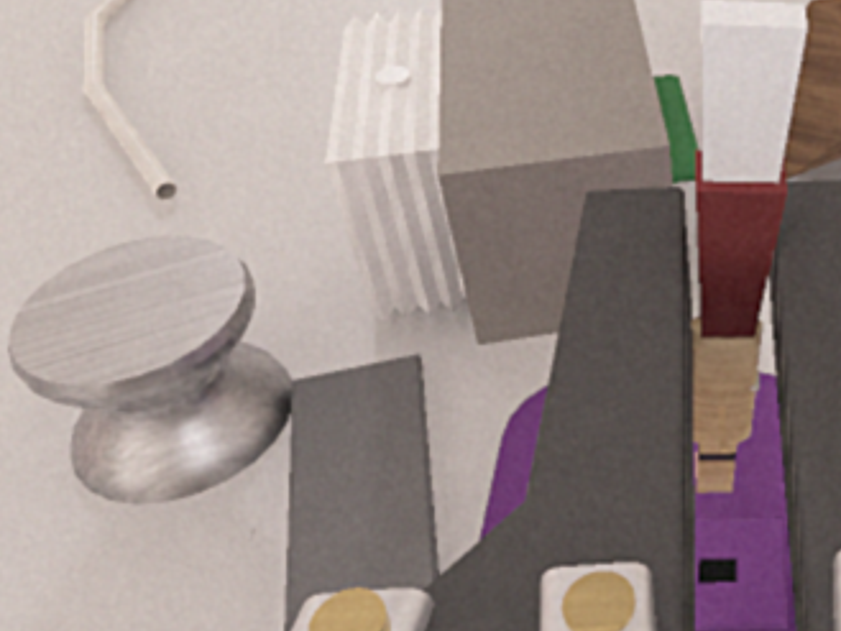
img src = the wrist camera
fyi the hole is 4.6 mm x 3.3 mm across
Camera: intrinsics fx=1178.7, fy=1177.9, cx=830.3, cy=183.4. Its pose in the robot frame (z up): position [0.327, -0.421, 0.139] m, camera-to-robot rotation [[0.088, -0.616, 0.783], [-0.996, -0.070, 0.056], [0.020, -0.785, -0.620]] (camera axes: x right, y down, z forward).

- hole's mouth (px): (717, 570)
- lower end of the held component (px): (713, 482)
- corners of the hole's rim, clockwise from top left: (698, 558), (737, 557), (737, 582), (697, 583)
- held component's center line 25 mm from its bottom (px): (725, 347)
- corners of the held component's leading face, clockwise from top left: (695, 471), (731, 471), (731, 492), (696, 493)
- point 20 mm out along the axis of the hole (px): (710, 462)
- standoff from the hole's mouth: 11.9 mm
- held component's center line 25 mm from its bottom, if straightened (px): (703, 327)
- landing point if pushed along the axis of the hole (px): (717, 544)

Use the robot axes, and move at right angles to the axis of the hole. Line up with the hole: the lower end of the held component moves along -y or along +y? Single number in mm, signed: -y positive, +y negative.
0.6

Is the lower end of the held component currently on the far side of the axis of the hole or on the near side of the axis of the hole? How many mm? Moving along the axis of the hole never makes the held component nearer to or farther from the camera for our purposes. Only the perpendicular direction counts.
far side, 3.6 mm

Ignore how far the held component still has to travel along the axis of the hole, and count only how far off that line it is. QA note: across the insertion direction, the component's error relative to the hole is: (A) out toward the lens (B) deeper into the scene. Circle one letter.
B

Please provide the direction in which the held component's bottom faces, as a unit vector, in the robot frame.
[0.09, 0.10, -0.99]

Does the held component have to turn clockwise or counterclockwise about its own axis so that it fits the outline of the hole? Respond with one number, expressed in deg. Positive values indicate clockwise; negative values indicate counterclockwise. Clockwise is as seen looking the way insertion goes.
3

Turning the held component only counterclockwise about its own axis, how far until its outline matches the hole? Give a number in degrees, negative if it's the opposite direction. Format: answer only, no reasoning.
-3

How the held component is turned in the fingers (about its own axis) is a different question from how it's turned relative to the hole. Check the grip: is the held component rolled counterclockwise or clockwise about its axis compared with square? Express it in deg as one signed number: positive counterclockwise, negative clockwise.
0

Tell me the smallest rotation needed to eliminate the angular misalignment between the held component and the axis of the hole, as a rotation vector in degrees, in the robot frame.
[-6, 5, 0]

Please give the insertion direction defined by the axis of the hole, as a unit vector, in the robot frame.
[0.00, 0.00, -1.00]

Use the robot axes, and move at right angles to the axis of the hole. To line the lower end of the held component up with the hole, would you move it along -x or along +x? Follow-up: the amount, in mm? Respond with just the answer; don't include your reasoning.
-x, 3.6 mm

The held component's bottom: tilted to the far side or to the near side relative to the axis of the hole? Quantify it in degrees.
far side, 6 degrees

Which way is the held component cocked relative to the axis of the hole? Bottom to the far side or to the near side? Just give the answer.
far side
